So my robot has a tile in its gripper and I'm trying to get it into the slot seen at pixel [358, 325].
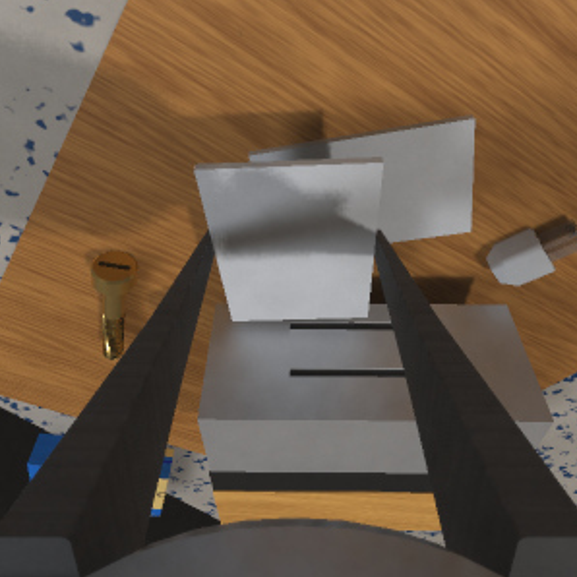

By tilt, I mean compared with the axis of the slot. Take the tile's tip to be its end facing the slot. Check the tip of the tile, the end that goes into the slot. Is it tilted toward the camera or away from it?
Away from it
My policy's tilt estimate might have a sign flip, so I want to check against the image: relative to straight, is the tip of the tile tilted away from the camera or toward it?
The tip is tilted away from the camera.
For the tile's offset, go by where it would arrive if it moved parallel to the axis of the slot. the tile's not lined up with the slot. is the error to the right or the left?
to the left
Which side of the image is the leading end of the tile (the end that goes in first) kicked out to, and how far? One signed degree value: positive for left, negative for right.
-2°
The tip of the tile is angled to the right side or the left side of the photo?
It is angled to the right side.
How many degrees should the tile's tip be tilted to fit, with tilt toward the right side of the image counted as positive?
-2°
